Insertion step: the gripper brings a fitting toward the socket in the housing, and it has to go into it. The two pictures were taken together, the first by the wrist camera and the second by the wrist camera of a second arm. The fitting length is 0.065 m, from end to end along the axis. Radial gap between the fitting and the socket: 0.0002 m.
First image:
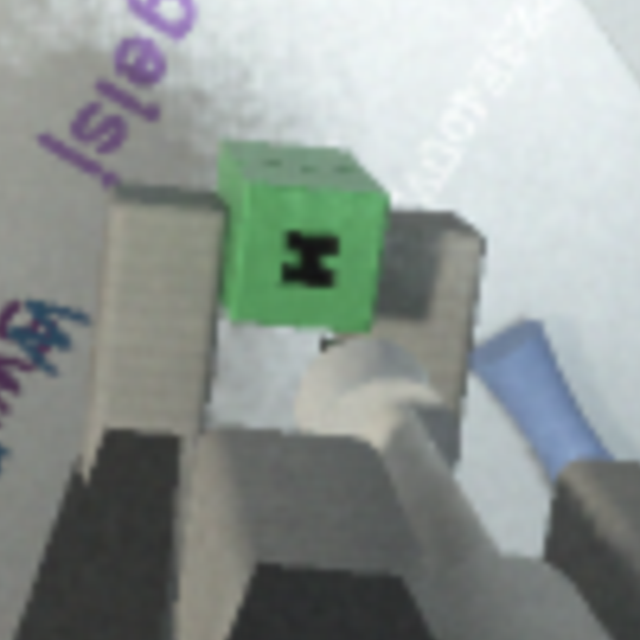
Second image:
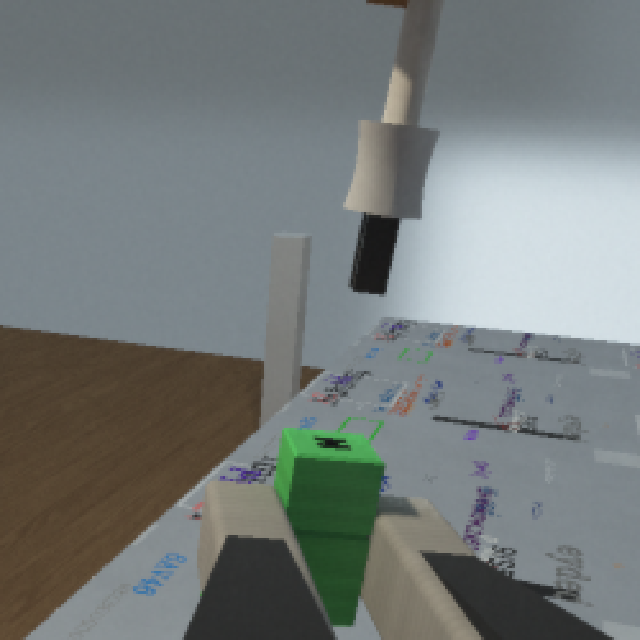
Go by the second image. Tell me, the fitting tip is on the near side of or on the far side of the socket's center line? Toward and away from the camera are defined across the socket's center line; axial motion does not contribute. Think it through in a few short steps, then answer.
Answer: The second image: tip at (366, 291), socket at (332, 443)
The first image: tip at (342, 365), socket at (310, 260)
Let g be the gap along the axis, d the offset away from the second image's camera, and s the offset to the right in the second image
s ≈ 0.9 mm
In the second image it looks 18.3 mm out along the axis: 0.96 g + 0.29 d = 18.3
In the first image it looks -1.9 mm across the axis (right is positive): 0.79 d + 0.62 s = -1.9
Solving: g = 20.0 mm, d = -3.1 mm
So: near side

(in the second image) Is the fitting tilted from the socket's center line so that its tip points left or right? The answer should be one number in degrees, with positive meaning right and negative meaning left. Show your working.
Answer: Tip at (366, 291)
20 mm back along its center line: (403, 108)
If it were straight, that would be at (398, 108)
The difference has a component of 4.9 px right
At about 9.32 px/mm, that's 4.9 / 9.32 = 0.5 mm
Its tail end leans asin(0.5 / 20) = 1° that way, so its tip points left
So: -1

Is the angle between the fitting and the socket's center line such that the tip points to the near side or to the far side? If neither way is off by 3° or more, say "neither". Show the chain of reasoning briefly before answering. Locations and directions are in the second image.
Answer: If it were straight, the fitting would be seen about 83° from end-on
It's seen about 81° from end-on
Its tail end leans 83 - 81 = 2° to the near side, so its tip points to the far side
So: neither

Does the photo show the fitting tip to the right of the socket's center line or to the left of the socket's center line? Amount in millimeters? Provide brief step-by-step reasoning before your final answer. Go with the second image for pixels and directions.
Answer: Tip at (366, 291), socket at (332, 443)
Gap along the axis ≈ 20.1 mm
Pushed straight in, it lands at (338, 451)
Its miss has a component of 7.2 px right
Scale that way ≈ 8.0 px/mm
Offset = 7.2 / 8.0 = 0.9 mm
So: 0.9 mm right

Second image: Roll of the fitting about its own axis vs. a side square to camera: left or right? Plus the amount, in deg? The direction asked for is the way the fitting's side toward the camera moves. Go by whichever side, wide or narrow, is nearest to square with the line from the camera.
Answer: Hard to tell from this view: probably between 17° left and 20° right. I'd look again from closer, or from another side.
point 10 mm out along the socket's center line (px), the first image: (327, 287)
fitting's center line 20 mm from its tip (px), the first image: (393, 459)
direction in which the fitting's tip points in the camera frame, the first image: [0.00, -0.27, 0.96]
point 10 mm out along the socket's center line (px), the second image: (345, 367)
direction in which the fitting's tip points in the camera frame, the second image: [-0.12, 0.92, 0.37]
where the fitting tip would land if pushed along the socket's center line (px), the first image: (306, 300)

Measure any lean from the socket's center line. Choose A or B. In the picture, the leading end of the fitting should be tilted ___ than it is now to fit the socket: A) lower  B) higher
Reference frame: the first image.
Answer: A

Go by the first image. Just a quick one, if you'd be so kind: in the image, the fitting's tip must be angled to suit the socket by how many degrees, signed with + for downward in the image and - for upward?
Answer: +2°
